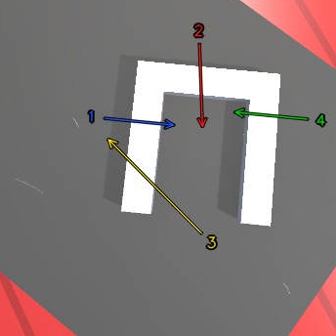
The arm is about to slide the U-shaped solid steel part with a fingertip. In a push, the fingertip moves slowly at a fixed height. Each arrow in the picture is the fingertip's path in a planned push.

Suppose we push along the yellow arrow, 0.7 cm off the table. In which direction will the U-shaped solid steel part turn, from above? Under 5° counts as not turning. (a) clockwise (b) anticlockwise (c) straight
a
